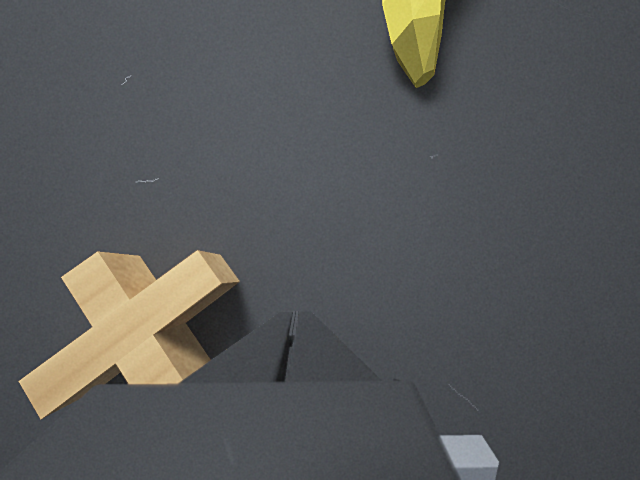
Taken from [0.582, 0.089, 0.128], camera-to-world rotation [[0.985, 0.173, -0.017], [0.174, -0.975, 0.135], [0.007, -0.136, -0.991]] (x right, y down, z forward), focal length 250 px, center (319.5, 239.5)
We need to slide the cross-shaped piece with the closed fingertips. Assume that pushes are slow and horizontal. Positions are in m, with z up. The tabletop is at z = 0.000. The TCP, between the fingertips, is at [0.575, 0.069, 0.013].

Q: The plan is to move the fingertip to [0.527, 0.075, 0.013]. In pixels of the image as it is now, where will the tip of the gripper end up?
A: [193, 284]

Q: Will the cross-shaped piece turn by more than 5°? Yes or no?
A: Yes

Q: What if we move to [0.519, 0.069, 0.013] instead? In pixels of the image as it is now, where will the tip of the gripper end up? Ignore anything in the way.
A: [174, 294]
